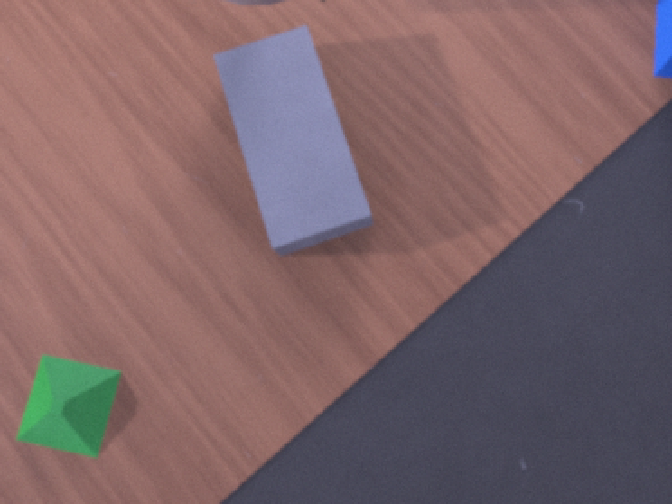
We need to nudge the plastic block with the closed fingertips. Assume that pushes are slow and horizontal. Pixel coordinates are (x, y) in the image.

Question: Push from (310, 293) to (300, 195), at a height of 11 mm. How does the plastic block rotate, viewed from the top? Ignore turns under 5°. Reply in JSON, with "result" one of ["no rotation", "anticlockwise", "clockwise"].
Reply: {"result": "no rotation"}
